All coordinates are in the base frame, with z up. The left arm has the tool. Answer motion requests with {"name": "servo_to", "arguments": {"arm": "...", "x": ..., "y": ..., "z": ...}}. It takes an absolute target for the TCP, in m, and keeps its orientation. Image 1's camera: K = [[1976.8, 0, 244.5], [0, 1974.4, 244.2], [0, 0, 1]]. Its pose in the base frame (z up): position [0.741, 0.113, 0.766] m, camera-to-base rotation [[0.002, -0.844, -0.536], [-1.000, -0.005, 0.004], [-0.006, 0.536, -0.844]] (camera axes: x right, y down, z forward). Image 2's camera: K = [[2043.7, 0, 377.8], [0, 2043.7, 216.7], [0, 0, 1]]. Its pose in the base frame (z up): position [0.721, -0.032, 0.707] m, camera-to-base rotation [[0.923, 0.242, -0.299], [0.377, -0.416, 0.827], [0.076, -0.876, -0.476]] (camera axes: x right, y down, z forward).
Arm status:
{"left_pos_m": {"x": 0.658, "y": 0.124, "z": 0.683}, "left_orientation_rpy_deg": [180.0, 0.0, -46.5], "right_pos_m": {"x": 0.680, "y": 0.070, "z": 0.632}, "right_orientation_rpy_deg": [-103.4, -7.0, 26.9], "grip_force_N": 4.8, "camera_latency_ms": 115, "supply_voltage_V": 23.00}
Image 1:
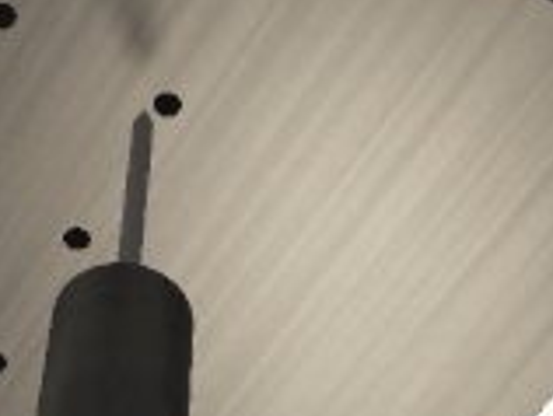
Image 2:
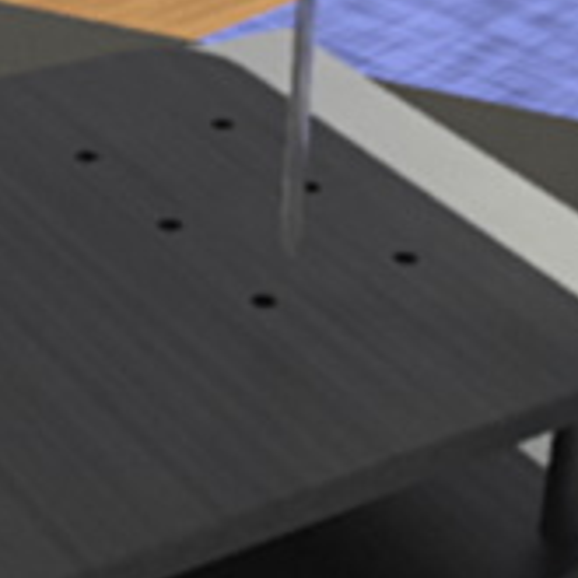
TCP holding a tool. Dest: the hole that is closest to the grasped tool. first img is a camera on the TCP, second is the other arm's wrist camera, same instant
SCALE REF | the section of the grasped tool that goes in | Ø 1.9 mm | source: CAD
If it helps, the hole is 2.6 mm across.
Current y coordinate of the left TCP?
0.124

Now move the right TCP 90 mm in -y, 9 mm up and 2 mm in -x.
{"name": "servo_to", "arguments": {"arm": "right", "x": 0.678, "y": -0.020, "z": 0.641}}

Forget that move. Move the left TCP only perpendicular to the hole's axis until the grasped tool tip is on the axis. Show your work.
Now at {"x": 0.658, "y": 0.124, "z": 0.683}
Move by {"x": -0.002, "y": -0.002, "z": 0.000}
x: 0.658 - 0.002 = 0.656
y: 0.124 - 0.002 = 0.122
z: 0.683 + 0.000 = 0.683
So: {"name": "servo_to", "arguments": {"arm": "left", "x": 0.656, "y": 0.122, "z": 0.683}}
